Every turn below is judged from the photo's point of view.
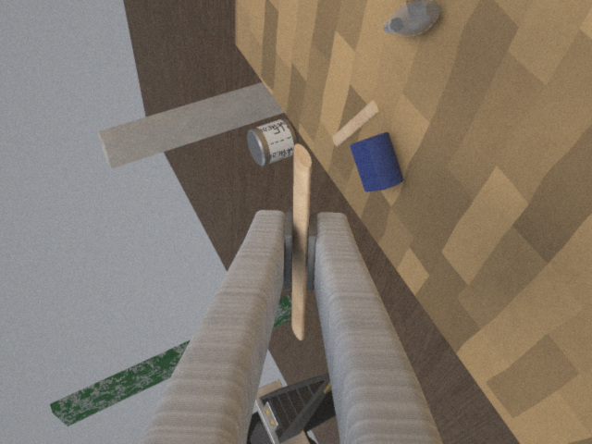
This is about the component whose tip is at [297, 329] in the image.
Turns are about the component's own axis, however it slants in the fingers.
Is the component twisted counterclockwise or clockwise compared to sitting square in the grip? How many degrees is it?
19.2° counterclockwise

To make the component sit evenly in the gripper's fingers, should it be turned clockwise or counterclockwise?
Clockwise
